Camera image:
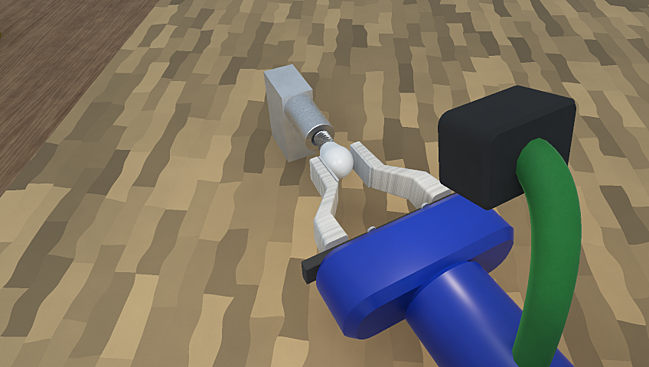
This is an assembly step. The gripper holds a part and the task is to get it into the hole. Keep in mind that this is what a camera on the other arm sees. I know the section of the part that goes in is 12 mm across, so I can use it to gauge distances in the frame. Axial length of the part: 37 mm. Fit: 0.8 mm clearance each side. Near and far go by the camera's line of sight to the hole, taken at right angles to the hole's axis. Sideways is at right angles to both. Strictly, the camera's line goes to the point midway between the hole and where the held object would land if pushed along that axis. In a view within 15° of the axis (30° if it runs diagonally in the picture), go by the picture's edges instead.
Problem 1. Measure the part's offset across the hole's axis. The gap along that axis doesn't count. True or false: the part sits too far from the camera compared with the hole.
False

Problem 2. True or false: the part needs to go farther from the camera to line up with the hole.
True

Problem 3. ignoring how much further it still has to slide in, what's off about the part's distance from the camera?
it's too close

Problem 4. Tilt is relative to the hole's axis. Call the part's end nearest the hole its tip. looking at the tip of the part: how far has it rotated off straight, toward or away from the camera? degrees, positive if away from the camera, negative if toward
-3.2°

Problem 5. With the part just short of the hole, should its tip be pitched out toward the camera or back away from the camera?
Back away from the camera

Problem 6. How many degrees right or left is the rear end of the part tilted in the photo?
4.2° left.

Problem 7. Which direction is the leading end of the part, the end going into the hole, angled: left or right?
right

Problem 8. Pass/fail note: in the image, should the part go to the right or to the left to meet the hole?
To the left
